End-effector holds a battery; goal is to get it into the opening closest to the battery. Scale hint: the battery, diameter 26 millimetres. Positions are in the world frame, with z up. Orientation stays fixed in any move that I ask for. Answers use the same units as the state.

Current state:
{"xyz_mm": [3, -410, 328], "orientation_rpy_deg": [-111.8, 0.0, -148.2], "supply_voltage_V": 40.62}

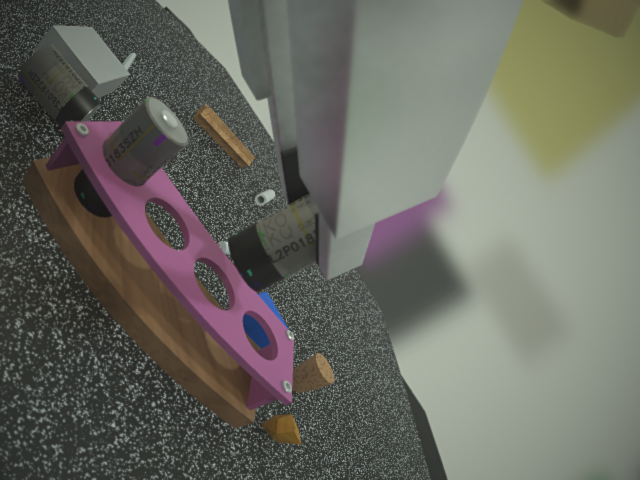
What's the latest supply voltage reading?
40.62 V
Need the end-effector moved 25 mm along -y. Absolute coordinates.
[3, -435, 328]
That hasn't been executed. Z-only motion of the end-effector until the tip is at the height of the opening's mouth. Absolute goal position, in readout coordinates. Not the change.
[3, -410, 311]
